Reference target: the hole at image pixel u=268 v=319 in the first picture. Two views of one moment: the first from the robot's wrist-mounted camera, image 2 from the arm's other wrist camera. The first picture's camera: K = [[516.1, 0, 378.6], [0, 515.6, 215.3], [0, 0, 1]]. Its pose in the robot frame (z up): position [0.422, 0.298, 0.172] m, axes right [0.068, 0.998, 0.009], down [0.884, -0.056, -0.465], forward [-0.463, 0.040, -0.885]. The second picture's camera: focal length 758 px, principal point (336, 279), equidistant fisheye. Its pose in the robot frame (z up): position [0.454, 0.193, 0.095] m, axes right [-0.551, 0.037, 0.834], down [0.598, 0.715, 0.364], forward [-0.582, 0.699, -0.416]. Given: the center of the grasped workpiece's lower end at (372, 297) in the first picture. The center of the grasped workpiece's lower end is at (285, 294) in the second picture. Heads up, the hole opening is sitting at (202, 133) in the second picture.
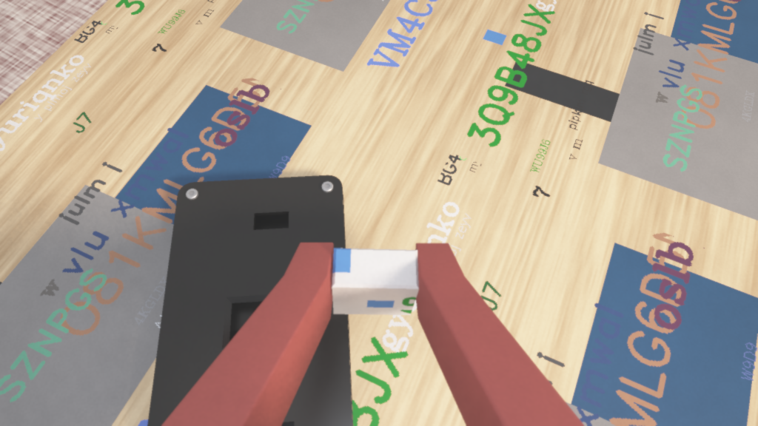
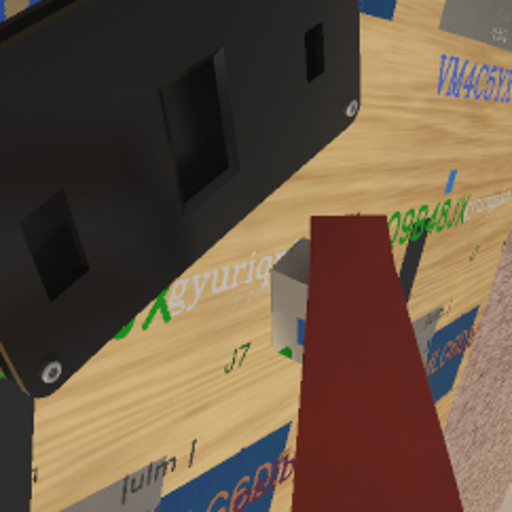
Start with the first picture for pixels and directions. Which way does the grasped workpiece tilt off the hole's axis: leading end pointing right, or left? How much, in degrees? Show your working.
Leading end at (372, 297)
20 mm back along its center line: (375, 269)
If it were straight, that would be at (372, 272)
The difference has a component of 4.4 px right
At about 3.74 px/mm, that's 4.4 / 3.74 = 1.2 mm
Its tail end leans asin(1.2 / 20) = 3° that way, so its leading end points left
=> Left, 3°
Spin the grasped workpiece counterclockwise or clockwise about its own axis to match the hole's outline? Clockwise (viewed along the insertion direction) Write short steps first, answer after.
Across its leading end, its midline runs from (336, 296) to (407, 297)
Matched to the hole, that would run from (336, 298) to (407, 295)
So it's rolled about 4° clockwise
=> Counterclockwise
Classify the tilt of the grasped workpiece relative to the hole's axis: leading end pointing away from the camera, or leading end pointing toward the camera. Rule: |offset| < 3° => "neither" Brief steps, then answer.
Leading end at (372, 297)
20 mm back along its center line: (375, 269)
If it were straight, that would be at (372, 272)
The difference has a component of 2.0 px away from the camera
At about 3.55 px/mm, that's 2.0 / 3.55 = 0.6 mm
Its tail end leans asin(0.6 / 20) = 2° that way, so its leading end points toward the camera
=> neither
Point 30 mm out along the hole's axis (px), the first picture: (248, 287)
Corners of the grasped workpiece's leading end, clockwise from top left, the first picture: (337, 281), (406, 282), (407, 313), (336, 312)
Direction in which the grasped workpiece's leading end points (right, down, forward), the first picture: [-0.06, 0.51, 0.86]
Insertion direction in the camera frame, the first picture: [-0.01, 0.46, 0.89]
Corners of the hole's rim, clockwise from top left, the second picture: (166, 92), (217, 58), (233, 168), (189, 205)
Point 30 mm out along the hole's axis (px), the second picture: (340, 182)
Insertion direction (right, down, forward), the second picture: [-0.83, -0.36, 0.42]
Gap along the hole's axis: 15.3 mm
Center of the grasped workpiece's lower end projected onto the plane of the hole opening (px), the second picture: (226, 266)
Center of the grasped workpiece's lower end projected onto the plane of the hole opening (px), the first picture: (372, 312)
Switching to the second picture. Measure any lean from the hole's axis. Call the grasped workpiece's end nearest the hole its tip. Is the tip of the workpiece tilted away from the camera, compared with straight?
No
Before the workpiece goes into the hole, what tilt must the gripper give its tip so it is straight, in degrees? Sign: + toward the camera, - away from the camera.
-4°
